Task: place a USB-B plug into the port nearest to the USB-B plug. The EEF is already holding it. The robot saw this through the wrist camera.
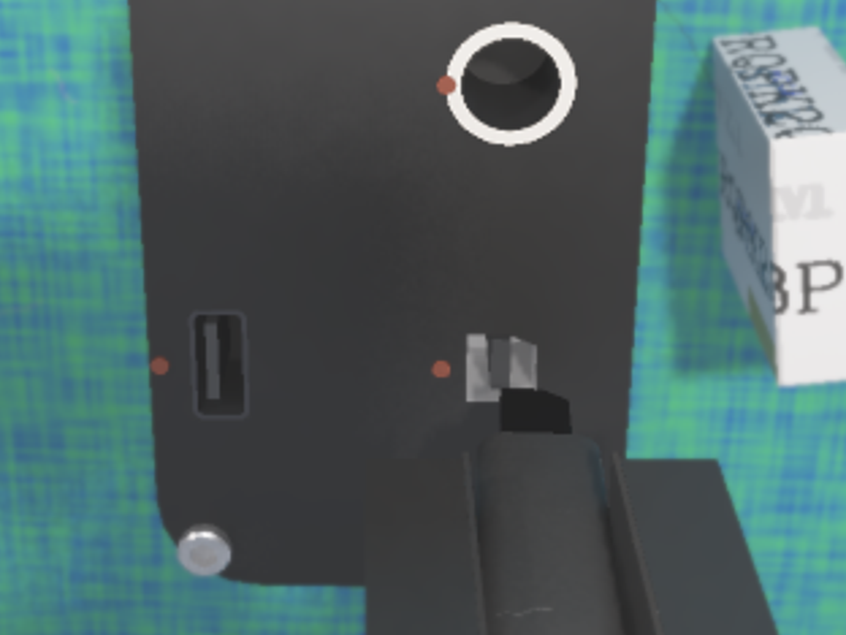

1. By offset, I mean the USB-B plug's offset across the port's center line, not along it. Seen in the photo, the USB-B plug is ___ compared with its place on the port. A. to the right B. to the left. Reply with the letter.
A
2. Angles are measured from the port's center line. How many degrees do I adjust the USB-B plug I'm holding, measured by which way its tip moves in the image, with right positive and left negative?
-2.0°
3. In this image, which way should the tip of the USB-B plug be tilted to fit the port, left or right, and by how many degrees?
Left, 2.0 degrees
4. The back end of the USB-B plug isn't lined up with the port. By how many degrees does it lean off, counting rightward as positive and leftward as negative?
-2.0°
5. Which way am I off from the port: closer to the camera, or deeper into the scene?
Deeper into the scene.
